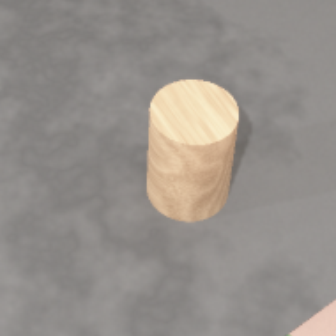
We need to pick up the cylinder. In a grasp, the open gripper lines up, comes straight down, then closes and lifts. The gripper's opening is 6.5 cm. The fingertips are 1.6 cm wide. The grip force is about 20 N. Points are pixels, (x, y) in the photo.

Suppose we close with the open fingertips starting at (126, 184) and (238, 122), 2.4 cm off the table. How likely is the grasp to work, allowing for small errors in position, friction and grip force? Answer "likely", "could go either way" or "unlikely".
likely
